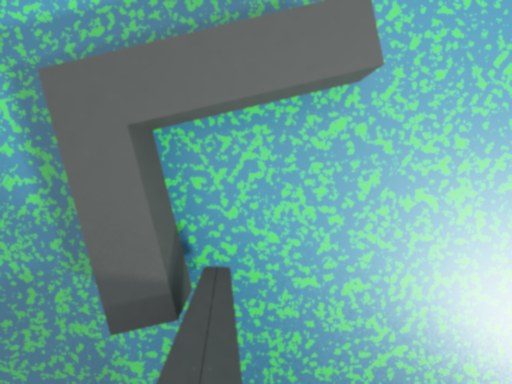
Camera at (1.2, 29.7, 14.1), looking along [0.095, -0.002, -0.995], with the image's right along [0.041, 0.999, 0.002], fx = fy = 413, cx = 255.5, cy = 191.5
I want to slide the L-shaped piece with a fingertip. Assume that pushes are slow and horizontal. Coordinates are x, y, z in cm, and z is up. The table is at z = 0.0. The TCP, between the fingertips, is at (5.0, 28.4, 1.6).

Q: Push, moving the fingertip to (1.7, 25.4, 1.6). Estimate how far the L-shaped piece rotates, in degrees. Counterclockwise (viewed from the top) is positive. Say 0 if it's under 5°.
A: -25

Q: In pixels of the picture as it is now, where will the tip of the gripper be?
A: (112, 175)

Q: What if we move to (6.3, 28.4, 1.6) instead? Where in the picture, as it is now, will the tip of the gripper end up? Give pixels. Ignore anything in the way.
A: (219, 315)

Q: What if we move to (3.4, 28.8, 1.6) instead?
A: (229, 225)

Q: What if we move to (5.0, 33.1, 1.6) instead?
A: (370, 269)
